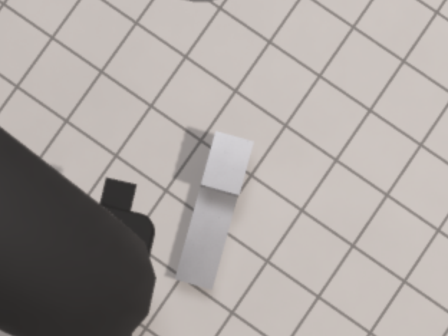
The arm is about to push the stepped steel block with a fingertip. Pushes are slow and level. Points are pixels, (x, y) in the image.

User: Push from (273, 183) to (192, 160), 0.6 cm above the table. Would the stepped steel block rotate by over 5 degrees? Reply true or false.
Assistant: true

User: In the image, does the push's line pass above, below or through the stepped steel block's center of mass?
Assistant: Above it

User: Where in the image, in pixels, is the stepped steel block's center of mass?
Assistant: (218, 194)
